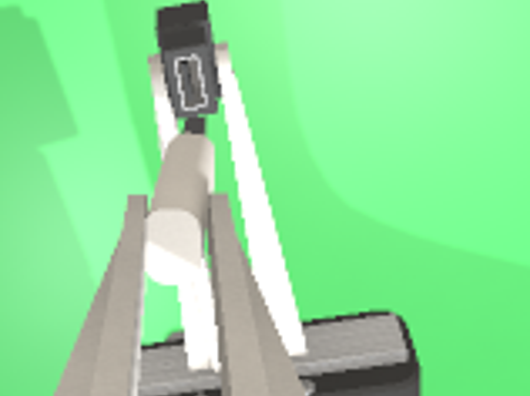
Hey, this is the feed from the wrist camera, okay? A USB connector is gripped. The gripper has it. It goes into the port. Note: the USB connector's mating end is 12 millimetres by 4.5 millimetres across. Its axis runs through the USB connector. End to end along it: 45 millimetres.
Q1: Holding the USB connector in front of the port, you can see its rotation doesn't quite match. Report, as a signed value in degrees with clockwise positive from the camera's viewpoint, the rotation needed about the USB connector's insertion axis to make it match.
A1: -10 degrees
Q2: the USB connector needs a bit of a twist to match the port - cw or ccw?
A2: ccw
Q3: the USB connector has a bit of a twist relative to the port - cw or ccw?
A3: cw
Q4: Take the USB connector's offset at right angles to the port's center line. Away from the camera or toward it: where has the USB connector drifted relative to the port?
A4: Away from it
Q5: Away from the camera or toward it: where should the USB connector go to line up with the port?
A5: Toward it
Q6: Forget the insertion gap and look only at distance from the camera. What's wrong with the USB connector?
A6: Too far from the camera.
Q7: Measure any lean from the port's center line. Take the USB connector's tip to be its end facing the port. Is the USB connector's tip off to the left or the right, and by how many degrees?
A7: The right, 7°
